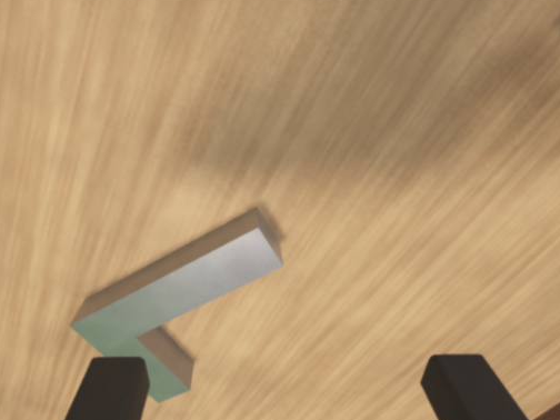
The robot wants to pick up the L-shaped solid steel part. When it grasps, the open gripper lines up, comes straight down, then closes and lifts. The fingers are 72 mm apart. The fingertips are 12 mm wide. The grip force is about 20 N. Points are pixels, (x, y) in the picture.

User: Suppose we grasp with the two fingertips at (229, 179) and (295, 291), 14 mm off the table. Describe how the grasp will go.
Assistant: It swings in the fingers, since they grip too far from its center of mass.
